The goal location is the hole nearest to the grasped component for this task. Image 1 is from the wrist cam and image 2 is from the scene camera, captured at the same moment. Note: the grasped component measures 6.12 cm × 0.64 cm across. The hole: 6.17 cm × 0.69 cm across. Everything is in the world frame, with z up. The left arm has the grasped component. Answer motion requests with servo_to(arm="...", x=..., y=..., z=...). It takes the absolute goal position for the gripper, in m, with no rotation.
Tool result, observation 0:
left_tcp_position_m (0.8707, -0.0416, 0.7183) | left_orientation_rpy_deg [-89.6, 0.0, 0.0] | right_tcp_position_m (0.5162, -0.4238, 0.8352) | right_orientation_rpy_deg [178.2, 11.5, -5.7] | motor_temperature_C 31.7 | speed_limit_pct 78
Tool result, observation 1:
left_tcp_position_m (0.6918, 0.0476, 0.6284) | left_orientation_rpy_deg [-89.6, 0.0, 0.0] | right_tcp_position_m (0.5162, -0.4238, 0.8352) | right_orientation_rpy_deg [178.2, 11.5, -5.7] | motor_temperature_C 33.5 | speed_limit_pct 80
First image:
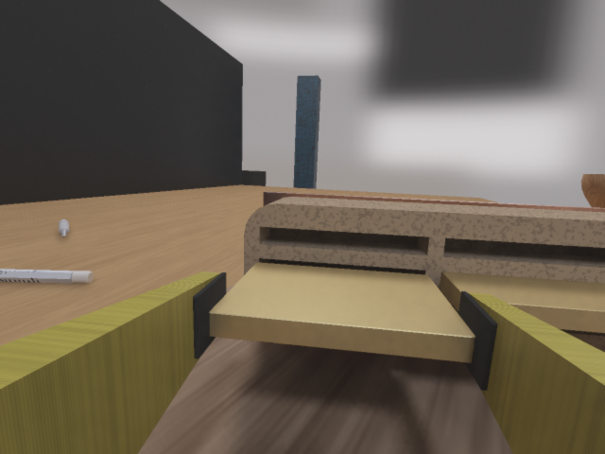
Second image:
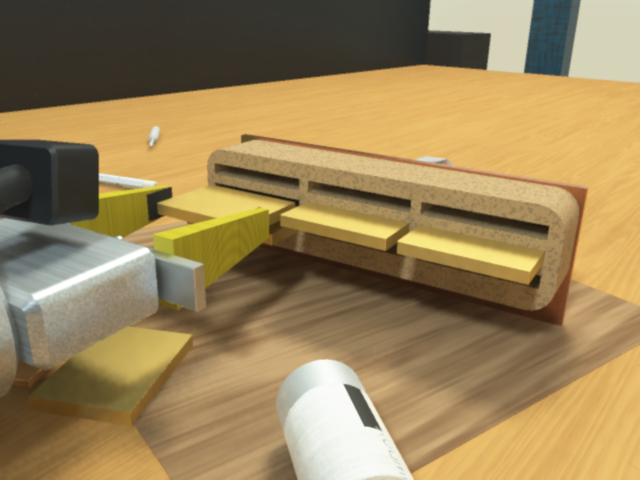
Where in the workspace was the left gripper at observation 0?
(0.8707, -0.0416, 0.7183)

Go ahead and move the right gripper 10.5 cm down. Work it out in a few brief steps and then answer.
Now at (0.5162, -0.4238, 0.8352)
Move by (0.0000, 0.0000, -0.1050)
x: 0.5162 + 0.0000 = 0.5162
y: -0.4238 + 0.0000 = -0.4238
z: 0.8352 - 0.1050 = 0.7302
Answer: servo_to(arm="right", x=0.5162, y=-0.4238, z=0.7302)
